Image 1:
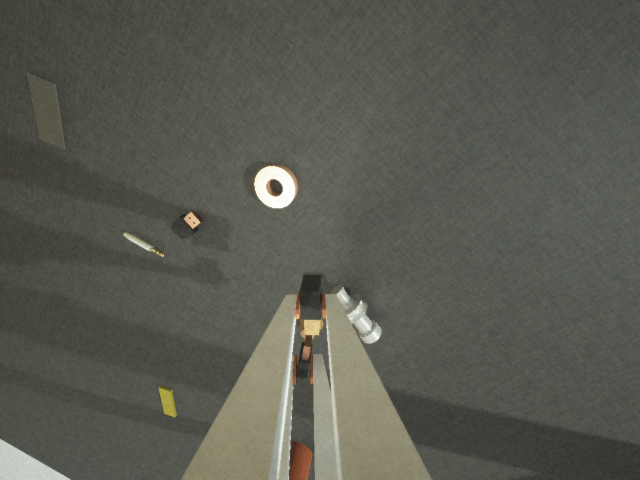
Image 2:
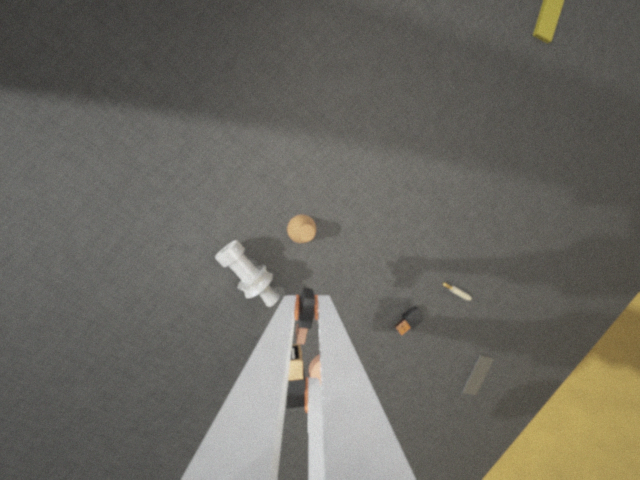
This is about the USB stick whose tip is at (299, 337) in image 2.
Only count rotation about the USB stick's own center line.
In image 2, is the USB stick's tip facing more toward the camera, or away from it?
Away
